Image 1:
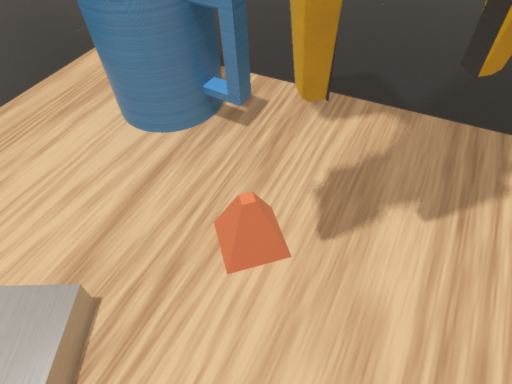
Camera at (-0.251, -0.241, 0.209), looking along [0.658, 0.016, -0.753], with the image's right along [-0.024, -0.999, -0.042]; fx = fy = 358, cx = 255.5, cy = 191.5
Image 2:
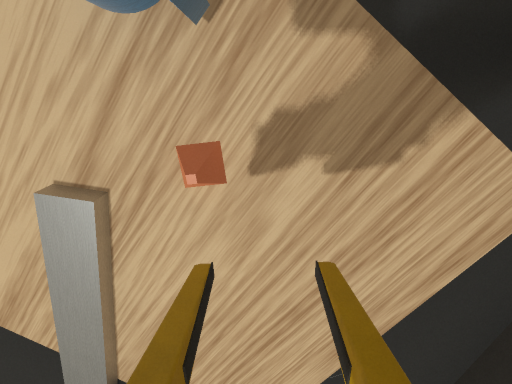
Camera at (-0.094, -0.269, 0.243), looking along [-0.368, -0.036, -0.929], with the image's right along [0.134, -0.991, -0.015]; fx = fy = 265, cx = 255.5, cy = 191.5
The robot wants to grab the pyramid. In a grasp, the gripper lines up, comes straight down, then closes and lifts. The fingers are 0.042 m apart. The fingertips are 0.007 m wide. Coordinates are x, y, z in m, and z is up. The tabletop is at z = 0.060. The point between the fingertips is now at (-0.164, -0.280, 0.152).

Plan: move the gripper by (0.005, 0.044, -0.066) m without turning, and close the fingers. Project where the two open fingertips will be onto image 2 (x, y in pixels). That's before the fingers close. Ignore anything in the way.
(161, 187) and (227, 186)

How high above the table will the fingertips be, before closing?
0.026 m

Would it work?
Yes

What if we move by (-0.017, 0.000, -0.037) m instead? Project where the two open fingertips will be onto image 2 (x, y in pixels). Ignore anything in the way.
(222, 252) and (296, 251)

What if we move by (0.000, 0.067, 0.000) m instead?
(48, 249) and (150, 247)

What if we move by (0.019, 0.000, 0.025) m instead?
(205, 271) and (344, 269)

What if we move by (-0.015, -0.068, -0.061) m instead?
(329, 241) and (393, 240)

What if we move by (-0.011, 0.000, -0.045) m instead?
(224, 235) and (296, 234)

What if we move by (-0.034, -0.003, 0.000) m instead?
(215, 329) and (306, 328)
